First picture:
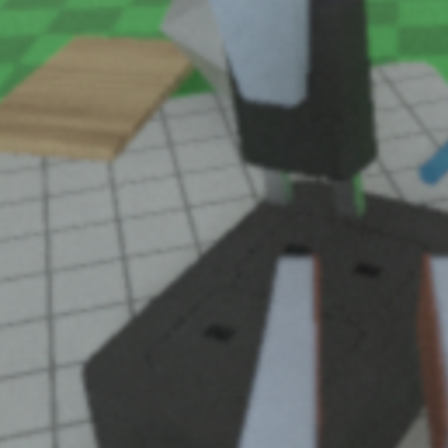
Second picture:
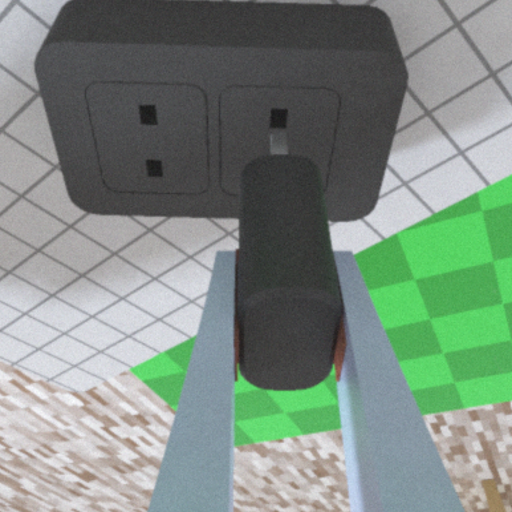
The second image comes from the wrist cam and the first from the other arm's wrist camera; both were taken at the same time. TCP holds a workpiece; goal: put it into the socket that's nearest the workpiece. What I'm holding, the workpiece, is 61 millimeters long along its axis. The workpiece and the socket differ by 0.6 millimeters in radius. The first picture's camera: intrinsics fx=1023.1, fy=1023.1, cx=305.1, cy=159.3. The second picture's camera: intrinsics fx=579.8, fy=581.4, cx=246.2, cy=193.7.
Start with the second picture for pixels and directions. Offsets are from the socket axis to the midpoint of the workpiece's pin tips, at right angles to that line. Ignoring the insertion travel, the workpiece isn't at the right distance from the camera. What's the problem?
It's too close to the camera.
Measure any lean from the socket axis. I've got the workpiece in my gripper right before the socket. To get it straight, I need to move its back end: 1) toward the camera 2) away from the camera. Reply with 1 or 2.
2
